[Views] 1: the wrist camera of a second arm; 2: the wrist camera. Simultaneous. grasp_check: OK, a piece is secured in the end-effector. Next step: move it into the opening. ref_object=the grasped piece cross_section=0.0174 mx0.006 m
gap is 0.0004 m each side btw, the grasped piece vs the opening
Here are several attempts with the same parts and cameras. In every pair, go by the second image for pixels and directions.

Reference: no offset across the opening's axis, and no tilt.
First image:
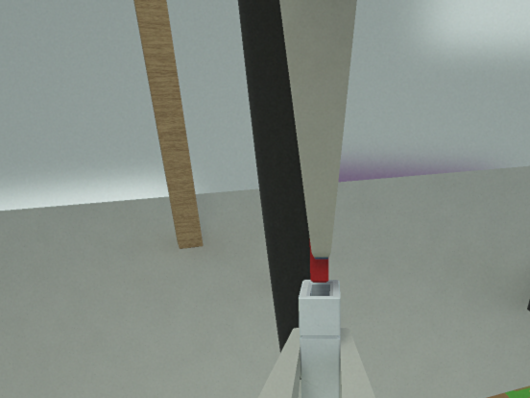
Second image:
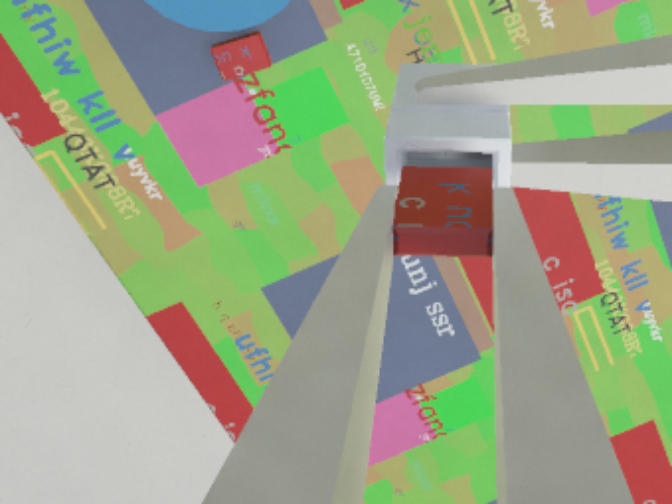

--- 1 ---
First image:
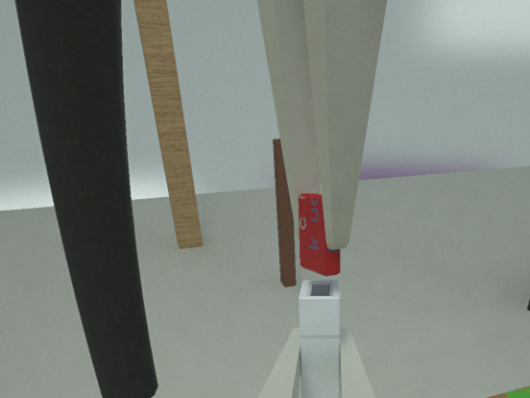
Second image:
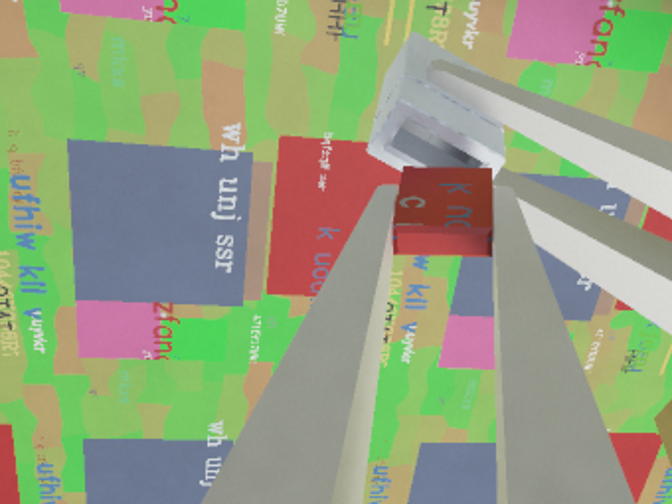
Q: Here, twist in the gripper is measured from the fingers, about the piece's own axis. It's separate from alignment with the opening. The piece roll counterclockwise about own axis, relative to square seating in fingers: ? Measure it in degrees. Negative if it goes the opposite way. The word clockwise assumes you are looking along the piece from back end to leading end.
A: 0
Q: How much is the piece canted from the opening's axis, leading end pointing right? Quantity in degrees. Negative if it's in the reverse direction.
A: 1
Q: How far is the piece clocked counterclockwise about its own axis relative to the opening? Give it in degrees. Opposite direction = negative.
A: 31
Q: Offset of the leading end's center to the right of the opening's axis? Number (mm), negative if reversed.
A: 2.7
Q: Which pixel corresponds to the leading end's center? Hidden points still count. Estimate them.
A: (447, 178)
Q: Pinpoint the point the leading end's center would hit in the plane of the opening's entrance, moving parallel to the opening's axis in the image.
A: (448, 163)

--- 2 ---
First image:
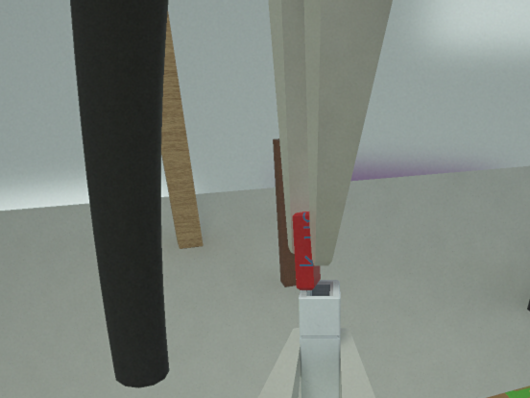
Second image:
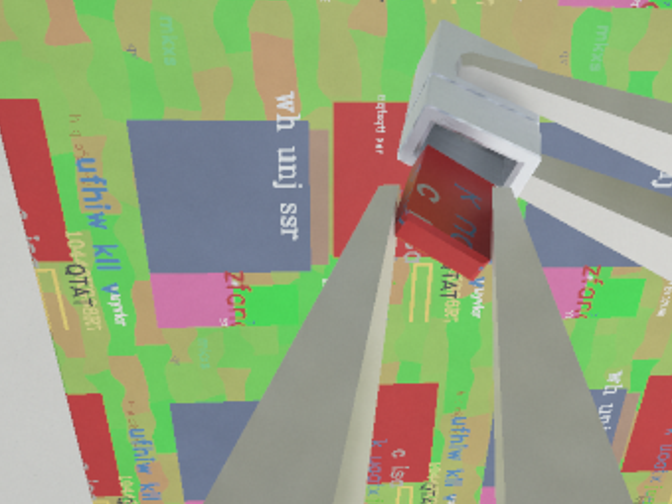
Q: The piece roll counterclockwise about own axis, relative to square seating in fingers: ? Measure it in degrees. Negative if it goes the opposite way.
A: -31
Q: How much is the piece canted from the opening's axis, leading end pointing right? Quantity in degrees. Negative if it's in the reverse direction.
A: 4
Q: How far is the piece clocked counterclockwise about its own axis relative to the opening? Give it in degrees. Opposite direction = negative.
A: -6
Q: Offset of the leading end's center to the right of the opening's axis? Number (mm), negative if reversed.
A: -1.6
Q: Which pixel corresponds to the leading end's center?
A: (458, 175)
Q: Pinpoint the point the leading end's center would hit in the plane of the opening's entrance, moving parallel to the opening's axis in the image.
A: (458, 173)
